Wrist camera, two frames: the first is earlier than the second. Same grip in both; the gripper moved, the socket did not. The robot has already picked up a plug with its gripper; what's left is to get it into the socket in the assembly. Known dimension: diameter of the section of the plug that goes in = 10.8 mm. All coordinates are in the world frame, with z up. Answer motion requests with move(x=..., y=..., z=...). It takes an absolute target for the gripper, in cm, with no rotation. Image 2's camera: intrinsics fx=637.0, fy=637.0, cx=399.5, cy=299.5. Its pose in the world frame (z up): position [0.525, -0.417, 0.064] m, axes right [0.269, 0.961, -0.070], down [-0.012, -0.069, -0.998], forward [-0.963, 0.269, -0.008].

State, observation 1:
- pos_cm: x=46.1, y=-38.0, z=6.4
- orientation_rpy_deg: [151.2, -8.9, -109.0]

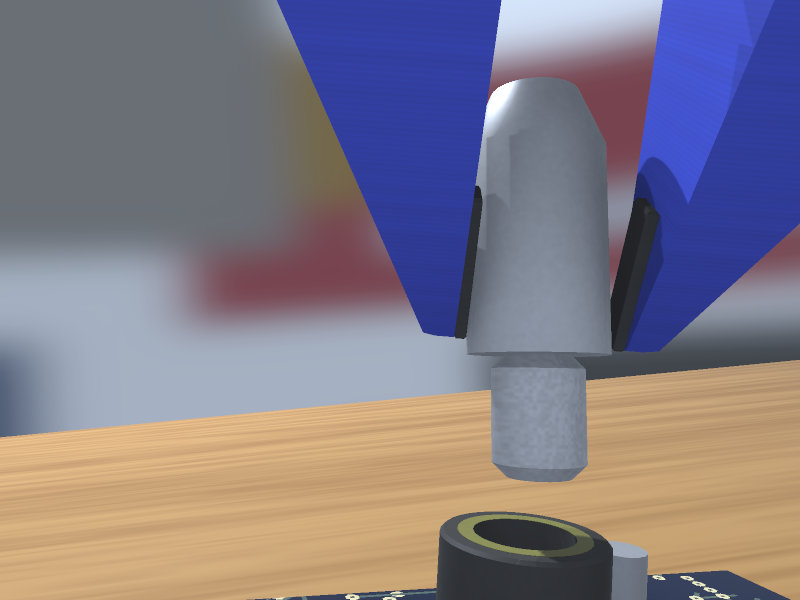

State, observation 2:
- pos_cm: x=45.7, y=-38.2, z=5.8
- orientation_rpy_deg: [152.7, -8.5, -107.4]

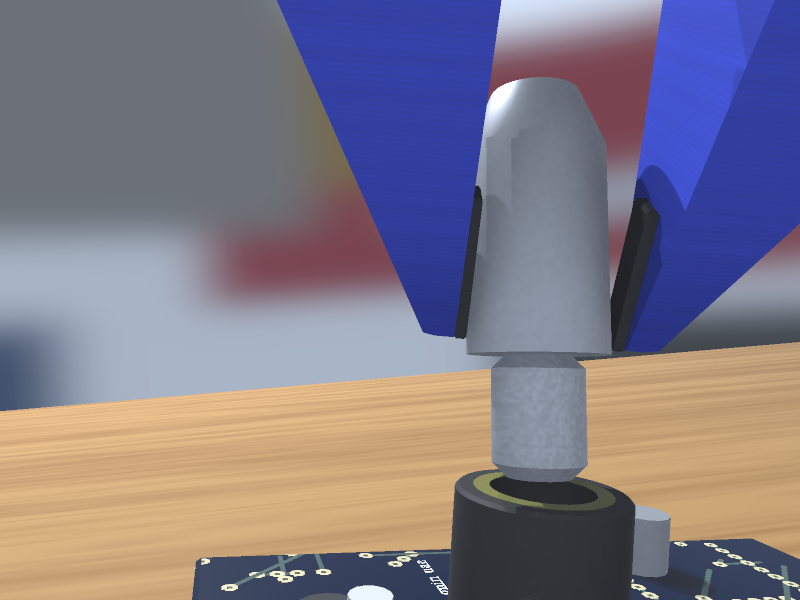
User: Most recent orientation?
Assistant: [152.7, -8.5, -107.4]
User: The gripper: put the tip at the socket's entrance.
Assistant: move(x=46.0, y=-38.3, z=5.8)
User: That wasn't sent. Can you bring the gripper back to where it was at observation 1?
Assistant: move(x=46.1, y=-38.0, z=6.4)
